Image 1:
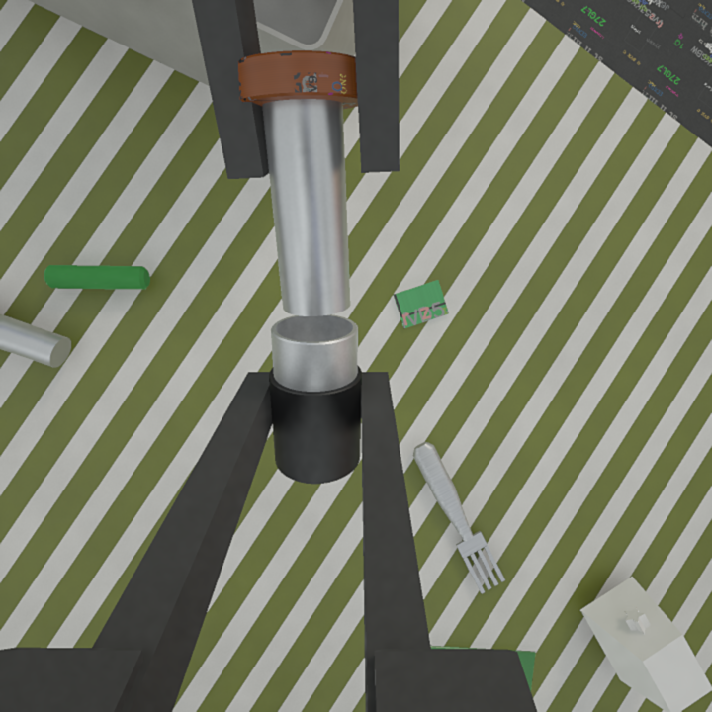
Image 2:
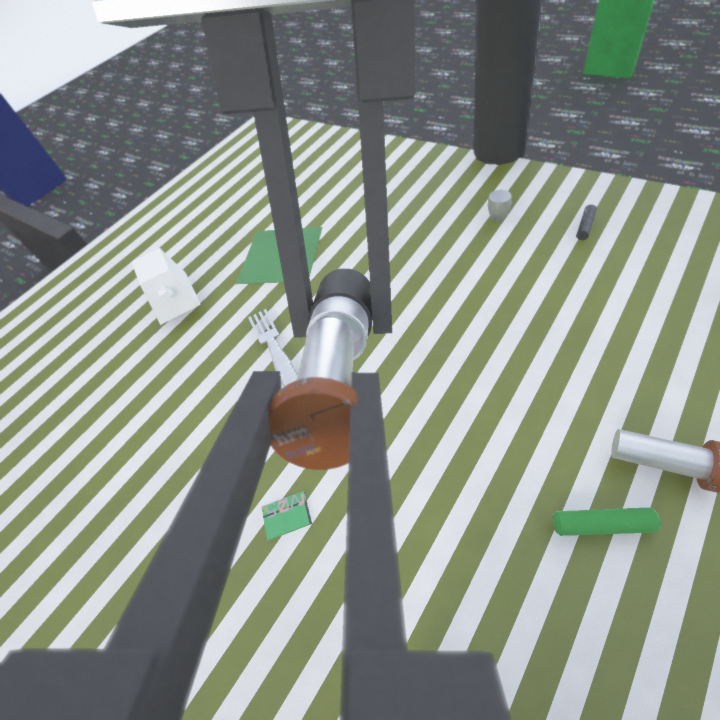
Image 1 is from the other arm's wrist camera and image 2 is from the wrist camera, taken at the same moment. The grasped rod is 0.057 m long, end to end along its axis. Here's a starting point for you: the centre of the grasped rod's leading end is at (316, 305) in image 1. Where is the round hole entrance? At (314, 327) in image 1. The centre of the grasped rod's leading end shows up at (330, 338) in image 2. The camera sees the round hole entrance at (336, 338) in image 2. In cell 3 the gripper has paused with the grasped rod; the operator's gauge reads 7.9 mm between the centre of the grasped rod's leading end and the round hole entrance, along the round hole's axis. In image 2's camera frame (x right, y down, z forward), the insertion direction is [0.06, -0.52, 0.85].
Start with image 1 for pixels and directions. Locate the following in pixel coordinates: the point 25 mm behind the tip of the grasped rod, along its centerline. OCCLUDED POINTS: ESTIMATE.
(310, 212)
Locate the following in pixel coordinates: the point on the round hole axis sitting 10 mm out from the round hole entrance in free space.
(313, 294)
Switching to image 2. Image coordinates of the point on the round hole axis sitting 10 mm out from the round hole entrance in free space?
(333, 350)
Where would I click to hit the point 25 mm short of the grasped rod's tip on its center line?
(325, 373)
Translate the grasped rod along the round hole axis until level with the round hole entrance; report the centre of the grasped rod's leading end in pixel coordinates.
(332, 329)
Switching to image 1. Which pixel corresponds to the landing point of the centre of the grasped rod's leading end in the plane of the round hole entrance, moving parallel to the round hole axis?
(317, 332)
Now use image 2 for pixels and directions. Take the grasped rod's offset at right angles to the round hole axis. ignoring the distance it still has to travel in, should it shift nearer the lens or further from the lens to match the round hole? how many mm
further from the lens, 3.6 mm
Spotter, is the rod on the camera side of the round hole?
Yes
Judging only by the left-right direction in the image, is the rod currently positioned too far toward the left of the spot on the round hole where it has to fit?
Yes
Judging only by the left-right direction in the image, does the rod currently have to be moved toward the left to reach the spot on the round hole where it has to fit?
No
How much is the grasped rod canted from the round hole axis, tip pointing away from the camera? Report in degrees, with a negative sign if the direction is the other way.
0.0
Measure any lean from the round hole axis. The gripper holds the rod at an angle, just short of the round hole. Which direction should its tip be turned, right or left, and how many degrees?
Right, 2.8 degrees
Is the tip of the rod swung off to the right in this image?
No.
